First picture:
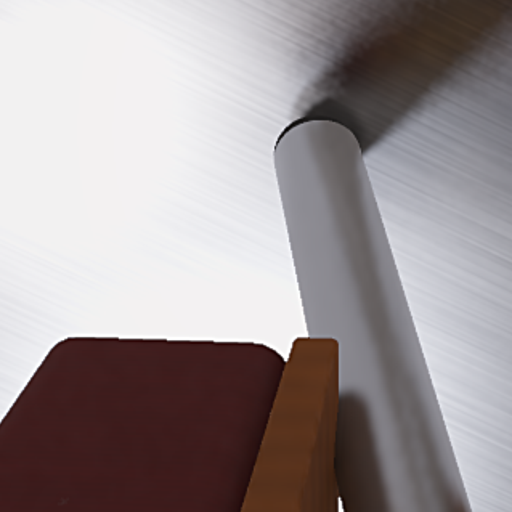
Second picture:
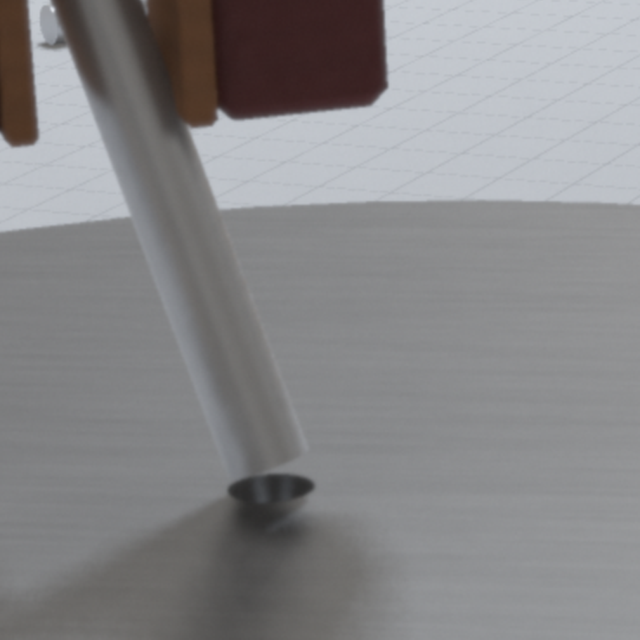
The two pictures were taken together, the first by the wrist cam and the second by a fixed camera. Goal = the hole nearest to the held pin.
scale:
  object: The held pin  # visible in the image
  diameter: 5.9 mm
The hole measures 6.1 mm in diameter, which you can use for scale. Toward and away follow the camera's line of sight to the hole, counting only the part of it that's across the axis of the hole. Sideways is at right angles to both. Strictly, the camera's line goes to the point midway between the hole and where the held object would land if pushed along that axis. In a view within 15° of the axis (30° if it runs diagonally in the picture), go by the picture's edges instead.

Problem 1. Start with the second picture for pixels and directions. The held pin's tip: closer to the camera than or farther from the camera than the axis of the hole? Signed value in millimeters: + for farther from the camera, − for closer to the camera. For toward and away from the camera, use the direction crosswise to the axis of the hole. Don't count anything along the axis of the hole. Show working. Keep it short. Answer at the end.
The second picture: tip at (268, 464), hole at (271, 488)
The first picture: tip at (317, 157), hole at (317, 157)
Let g be the gap along the axis, d the offset away from the second picture's camera, and s the offset to the right in the second picture
s ≈ -0.1 mm
In the second picture it looks 1.7 mm out along the axis: 0.94 g + 0.33 d = 1.7
In the first picture it looks 0.0 mm out along the axis: 0.35 g + 0.93 d + 0.14 s = 0.0
Solving: g = 2.1 mm, d = -0.8 mm
Final answer: -0.8

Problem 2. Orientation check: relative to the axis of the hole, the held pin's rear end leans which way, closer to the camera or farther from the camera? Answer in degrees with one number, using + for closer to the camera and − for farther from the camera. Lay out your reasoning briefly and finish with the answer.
If it were straight, the held pin would be seen about 71° from end-on
It's seen about 82° from end-on
Its rear end leans 82 - 71 = 11° farther from the camera, so its tip points closer to the camera
Final answer: -11

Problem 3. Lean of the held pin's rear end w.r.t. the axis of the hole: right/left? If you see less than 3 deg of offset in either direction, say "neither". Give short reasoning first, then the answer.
Tip at (268, 464)
30 mm back along its center line: (116, 55)
If it were straight, that would be at (242, 38)
The difference has a component of 128.5 px left
At about 14.83 px/mm, that's 128.5 / 14.83 = 8.7 mm
Its rear end leans asin(8.7 / 30) = 17° that way, so its tip points right
Final answer: Left
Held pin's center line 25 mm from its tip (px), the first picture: (383, 419)
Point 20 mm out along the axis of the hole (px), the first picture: (272, 278)
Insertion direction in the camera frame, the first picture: [0.04, -0.30, 0.95]
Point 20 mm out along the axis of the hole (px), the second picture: (254, 210)
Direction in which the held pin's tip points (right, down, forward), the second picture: [0.35, 0.93, 0.11]
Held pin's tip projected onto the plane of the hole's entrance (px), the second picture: (270, 491)
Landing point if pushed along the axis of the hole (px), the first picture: (320, 147)

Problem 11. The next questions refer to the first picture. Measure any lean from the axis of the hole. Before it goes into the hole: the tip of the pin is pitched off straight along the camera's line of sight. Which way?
Toward the lens
